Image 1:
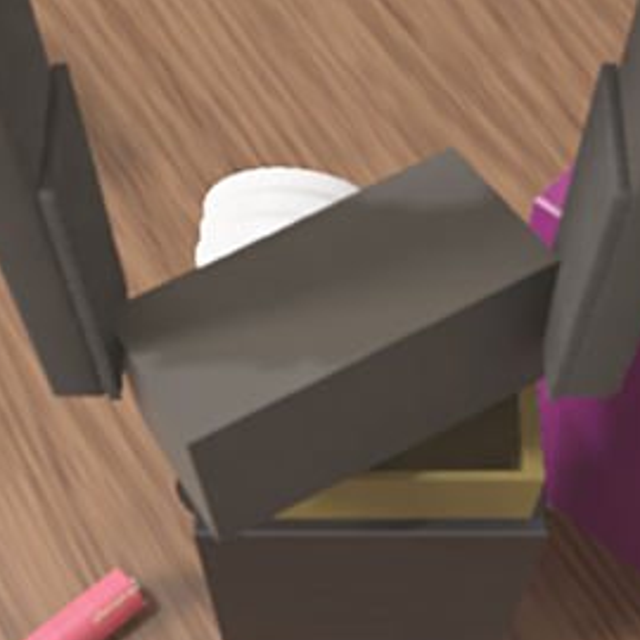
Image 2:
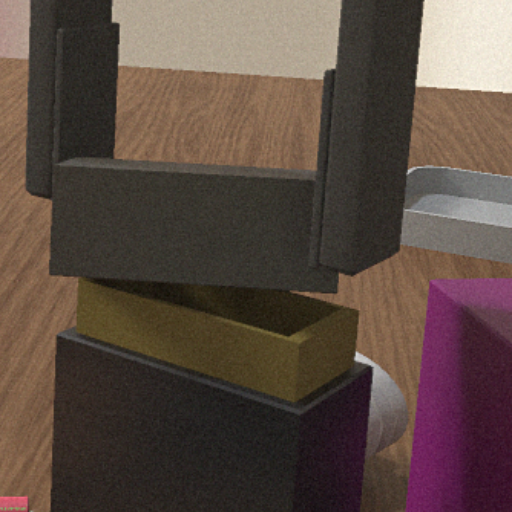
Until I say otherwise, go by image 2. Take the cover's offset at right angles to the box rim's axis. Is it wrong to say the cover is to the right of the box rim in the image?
Yes

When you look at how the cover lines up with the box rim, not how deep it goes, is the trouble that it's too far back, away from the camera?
Yes

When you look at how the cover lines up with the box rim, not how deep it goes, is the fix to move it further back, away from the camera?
No

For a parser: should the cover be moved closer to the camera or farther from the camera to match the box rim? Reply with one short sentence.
It should be moved closer to the camera.

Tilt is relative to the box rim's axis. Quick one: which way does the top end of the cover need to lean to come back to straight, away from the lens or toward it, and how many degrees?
Toward the lens, 10°

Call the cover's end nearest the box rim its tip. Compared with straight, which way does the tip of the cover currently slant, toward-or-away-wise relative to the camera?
Toward the camera

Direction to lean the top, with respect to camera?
Toward the camera.
